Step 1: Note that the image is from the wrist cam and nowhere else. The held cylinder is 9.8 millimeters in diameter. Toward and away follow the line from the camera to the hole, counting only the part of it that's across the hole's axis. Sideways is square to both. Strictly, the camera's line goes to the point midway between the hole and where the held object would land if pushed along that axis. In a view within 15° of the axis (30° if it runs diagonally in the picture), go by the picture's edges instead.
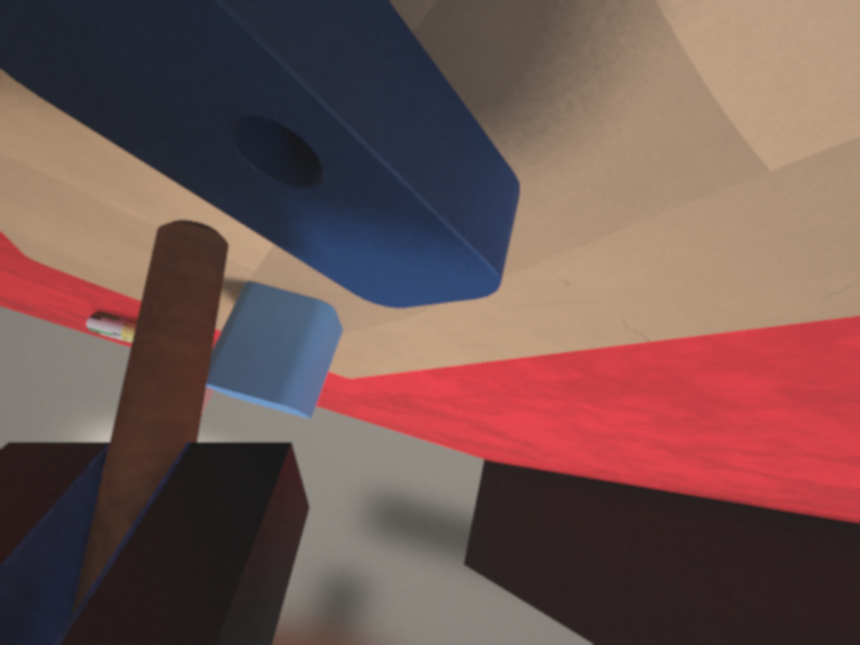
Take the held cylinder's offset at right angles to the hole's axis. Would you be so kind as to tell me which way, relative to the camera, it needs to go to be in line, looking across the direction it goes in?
Toward the camera
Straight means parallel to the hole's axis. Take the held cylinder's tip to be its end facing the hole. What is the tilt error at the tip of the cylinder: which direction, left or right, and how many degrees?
Left, 15°
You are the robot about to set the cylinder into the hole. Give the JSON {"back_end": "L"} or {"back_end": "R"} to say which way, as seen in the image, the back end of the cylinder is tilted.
{"back_end": "R"}
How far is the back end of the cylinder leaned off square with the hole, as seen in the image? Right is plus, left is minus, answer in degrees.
15°
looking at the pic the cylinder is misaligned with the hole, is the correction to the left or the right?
to the right
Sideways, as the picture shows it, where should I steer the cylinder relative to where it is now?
Further right
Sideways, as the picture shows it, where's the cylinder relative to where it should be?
Too far left
